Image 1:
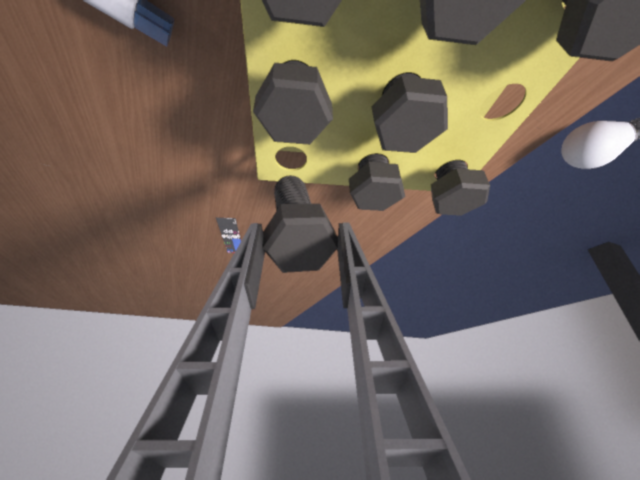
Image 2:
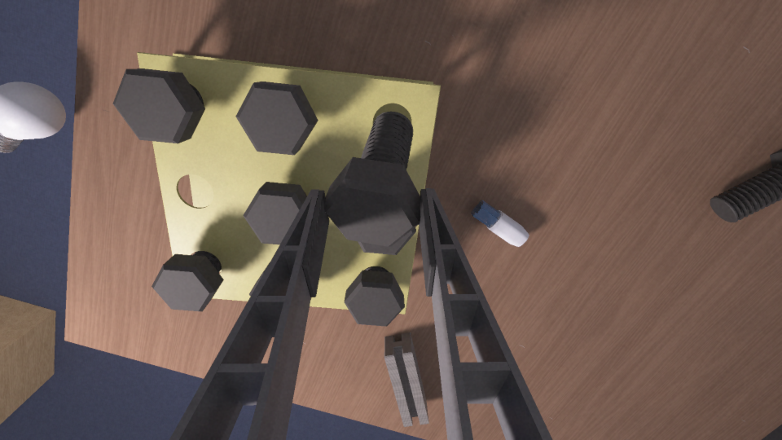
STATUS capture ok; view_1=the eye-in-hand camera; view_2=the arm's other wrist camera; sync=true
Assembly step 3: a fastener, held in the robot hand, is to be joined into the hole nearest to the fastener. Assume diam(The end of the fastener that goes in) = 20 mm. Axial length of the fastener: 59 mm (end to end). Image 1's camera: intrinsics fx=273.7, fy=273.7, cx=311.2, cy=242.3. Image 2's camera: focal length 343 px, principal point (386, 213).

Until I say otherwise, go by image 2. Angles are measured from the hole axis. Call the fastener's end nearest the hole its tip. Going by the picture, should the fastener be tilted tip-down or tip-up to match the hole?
tip-down
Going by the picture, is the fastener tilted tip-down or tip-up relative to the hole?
tip-up
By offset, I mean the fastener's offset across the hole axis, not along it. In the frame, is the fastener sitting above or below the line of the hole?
Above
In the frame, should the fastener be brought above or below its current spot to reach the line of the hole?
Below
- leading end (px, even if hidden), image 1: (289, 189)
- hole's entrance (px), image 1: (291, 159)
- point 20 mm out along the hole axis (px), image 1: (290, 182)
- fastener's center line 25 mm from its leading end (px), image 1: (294, 210)
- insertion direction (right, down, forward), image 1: [-0.01, -0.87, 0.49]
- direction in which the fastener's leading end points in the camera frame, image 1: [-0.16, -0.61, 0.77]
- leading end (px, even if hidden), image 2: (393, 129)
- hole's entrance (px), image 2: (392, 123)
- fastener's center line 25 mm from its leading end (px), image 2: (384, 161)
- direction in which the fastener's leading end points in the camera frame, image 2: [0.16, -0.71, 0.68]
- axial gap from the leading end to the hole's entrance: 24.3 mm
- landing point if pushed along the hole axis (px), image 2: (392, 121)
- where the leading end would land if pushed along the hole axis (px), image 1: (291, 160)
